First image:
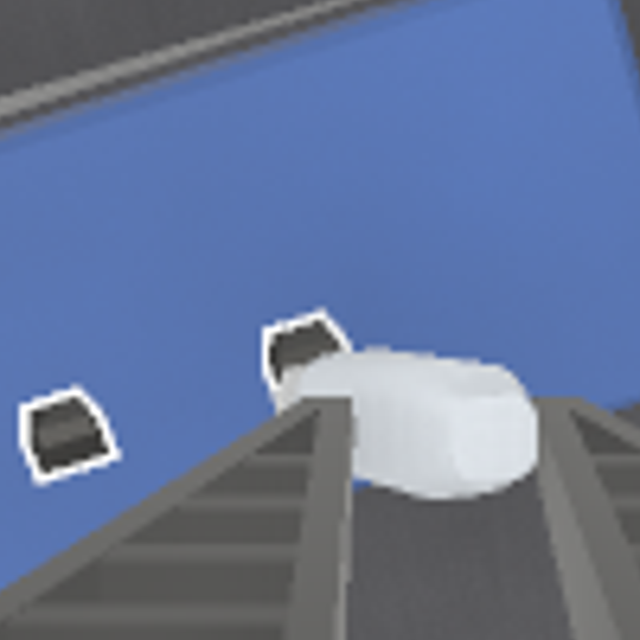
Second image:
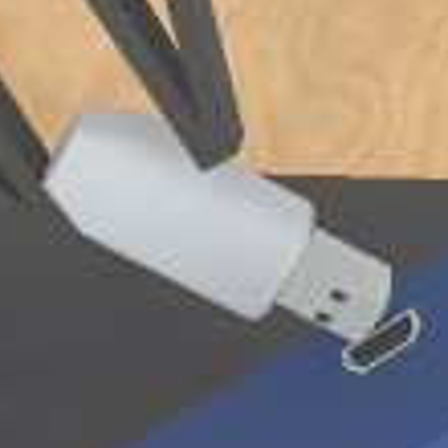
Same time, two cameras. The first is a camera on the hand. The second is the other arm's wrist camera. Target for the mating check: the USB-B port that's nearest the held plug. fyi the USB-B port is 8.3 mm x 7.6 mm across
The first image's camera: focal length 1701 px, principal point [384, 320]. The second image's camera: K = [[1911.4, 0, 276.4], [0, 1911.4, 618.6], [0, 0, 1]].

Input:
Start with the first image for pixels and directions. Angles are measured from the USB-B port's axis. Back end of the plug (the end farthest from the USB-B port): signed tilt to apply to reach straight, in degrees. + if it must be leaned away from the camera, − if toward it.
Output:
15°

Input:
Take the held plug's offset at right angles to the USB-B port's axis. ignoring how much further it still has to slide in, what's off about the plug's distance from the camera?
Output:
it's too far

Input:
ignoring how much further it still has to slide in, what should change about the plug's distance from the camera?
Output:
make it closer

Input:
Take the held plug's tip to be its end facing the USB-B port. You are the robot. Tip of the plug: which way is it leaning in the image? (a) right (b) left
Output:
b

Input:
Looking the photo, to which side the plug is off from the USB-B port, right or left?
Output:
Right

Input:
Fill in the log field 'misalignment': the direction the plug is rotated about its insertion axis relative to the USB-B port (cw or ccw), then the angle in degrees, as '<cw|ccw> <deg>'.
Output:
cw 18

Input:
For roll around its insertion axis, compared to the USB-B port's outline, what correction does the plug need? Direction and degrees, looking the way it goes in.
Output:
Counterclockwise 18°
